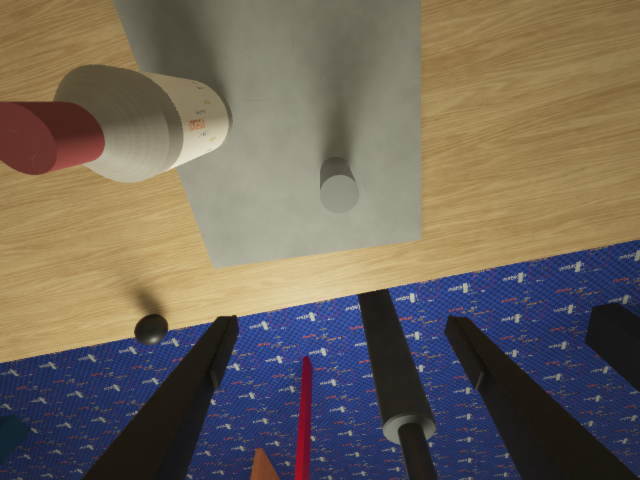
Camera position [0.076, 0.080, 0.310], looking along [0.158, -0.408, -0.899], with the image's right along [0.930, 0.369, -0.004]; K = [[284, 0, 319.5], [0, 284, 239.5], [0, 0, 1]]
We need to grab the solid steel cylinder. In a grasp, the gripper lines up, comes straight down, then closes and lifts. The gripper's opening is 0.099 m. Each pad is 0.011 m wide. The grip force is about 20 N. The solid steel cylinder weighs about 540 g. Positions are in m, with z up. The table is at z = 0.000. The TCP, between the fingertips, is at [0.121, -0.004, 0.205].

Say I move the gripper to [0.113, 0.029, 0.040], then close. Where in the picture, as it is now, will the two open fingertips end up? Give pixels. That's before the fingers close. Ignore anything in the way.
[285, 174] and [389, 174]

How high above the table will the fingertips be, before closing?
0.040 m

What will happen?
It's held firmly, and lifts cleanly.
